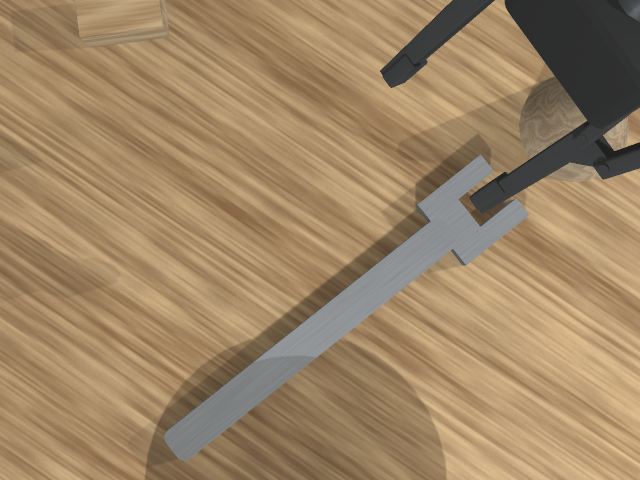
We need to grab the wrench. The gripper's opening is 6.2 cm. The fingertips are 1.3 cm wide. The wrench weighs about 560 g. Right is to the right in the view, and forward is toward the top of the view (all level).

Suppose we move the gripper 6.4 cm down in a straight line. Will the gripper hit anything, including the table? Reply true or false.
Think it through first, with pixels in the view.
Path of the gripper's tip: [436, 139] to [419, 158]
Height above the table: 10.7 cm to 4.3 cm
Nothing is in the way.
Answer: false
